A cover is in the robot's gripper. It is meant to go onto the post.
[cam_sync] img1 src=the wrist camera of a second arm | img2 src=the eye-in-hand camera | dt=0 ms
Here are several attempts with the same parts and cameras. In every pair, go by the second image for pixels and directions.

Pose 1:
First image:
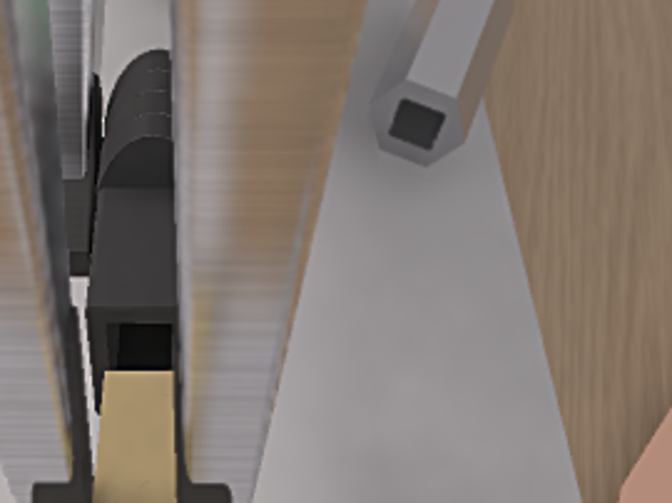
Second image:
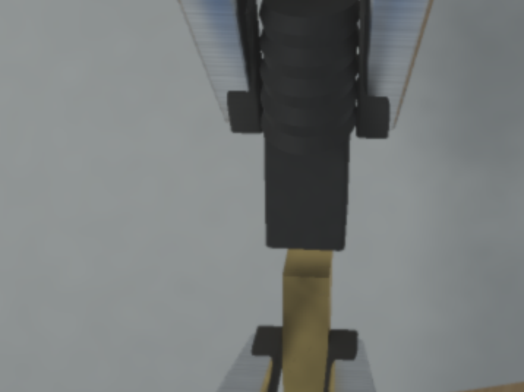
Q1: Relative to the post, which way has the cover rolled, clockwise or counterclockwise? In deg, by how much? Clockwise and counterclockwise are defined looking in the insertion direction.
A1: 0°

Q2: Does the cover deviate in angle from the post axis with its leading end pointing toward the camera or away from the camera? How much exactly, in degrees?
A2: 0°

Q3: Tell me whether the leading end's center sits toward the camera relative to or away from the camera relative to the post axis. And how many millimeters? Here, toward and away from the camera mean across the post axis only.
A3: 0 mm

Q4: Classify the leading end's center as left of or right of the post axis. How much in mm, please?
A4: 0 mm

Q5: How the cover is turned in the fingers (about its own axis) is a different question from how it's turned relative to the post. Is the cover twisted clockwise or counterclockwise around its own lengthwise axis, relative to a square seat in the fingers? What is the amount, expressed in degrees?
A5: 0°
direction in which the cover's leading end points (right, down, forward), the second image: [-0.03, 0.92, 0.39]

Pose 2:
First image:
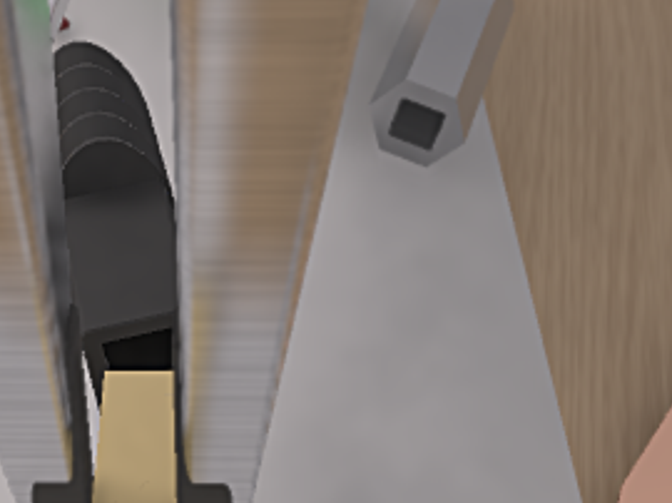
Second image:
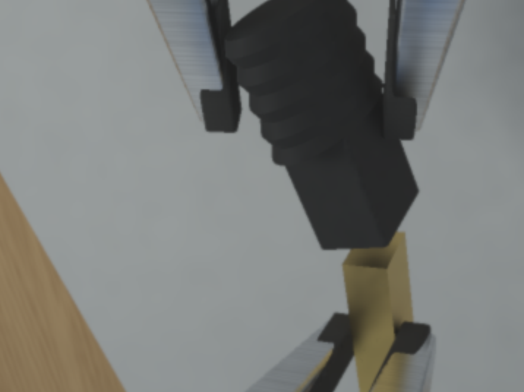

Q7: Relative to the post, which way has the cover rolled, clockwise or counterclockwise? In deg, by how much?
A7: 6° clockwise

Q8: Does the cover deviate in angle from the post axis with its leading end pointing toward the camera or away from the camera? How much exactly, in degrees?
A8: 1° toward

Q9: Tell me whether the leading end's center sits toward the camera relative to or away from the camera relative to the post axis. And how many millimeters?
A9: 0 mm

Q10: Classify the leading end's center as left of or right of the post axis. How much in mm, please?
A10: 0 mm

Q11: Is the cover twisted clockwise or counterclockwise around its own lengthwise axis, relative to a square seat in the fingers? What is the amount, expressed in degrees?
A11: 23° clockwise
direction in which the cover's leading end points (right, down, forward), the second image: [0.35, 0.86, 0.36]

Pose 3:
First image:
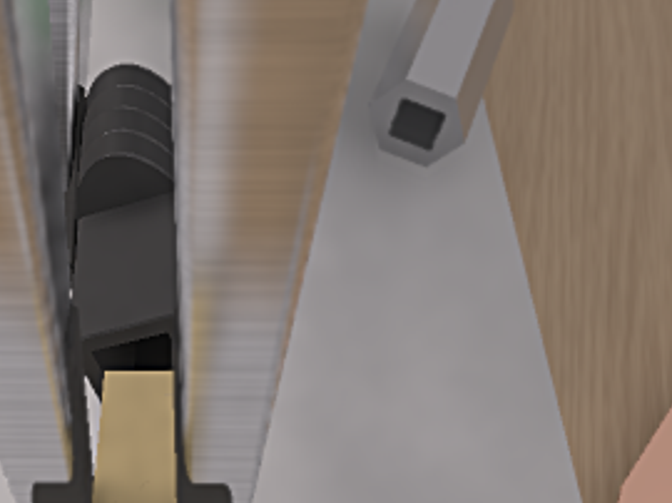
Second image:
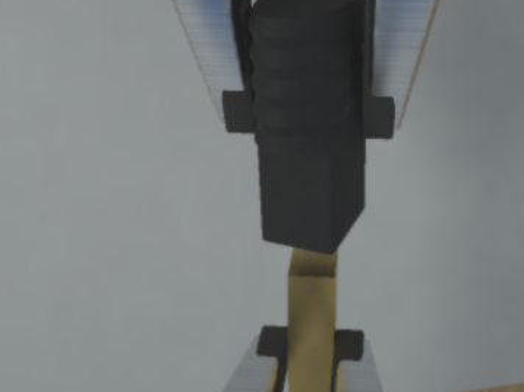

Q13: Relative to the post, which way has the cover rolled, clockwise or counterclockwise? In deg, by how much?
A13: 18° clockwise

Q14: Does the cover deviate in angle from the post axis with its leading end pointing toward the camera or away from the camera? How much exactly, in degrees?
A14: 1° away

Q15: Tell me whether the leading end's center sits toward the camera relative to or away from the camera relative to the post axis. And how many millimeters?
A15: 2 mm away

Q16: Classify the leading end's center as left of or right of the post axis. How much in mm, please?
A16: 0 mm

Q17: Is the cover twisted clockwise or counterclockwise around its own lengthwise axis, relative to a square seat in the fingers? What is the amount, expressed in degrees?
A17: 18° clockwise
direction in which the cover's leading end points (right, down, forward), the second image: [0.00, 0.91, 0.41]
